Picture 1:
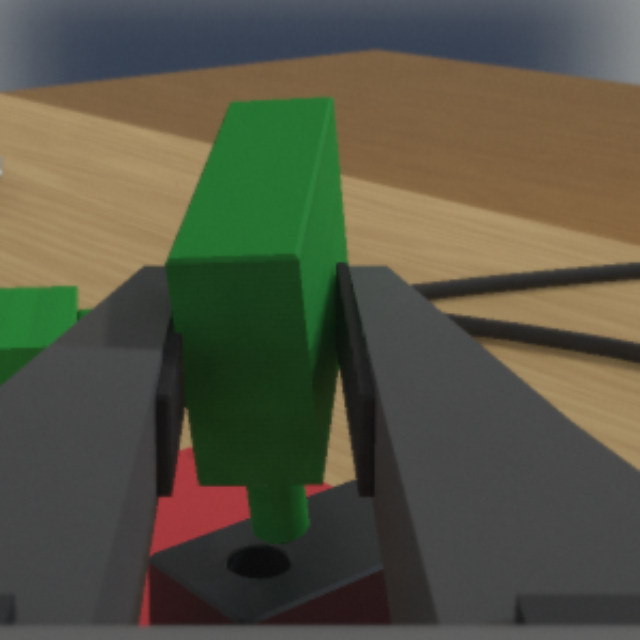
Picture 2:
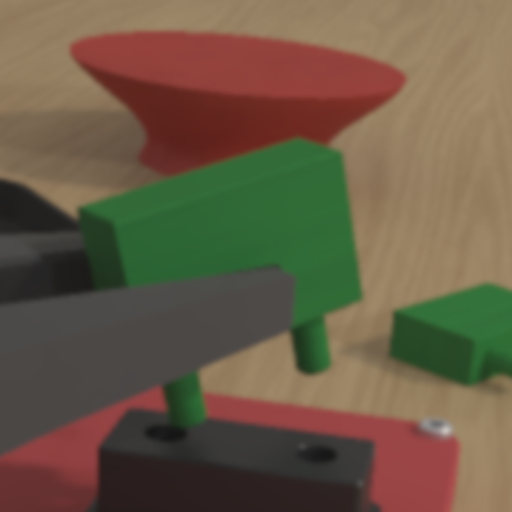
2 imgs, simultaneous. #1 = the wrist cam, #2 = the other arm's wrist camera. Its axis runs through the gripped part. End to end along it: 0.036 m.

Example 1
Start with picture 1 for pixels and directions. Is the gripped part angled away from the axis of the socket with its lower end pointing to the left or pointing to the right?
right

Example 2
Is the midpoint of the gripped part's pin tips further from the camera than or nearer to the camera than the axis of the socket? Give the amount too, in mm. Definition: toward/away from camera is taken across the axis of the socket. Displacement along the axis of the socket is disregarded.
further, 6 mm

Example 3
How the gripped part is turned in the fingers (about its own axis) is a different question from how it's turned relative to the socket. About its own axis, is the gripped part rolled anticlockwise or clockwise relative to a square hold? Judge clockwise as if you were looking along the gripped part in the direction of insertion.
clockwise

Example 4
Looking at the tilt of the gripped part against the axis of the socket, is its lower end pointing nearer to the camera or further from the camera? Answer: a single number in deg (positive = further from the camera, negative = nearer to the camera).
11.9

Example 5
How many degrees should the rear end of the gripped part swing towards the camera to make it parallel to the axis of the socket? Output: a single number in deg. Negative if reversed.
-11.9

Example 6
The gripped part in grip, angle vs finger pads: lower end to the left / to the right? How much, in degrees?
right, 5.9 degrees

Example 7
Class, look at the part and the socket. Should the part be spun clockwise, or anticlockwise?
clockwise

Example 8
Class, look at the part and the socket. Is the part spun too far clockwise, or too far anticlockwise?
anticlockwise
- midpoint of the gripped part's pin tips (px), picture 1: (293, 459)
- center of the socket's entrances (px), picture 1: (345, 527)
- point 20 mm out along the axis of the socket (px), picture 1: (347, 352)
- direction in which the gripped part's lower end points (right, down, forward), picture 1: [0.10, 0.91, 0.39]
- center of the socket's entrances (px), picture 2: (241, 443)
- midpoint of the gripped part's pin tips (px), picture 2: (253, 394)
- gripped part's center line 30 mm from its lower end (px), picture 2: (219, 216)
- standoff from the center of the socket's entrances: 5 mm
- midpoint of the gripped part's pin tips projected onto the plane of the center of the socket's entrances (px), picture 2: (251, 421)
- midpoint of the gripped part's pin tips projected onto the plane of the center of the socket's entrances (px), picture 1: (292, 499)
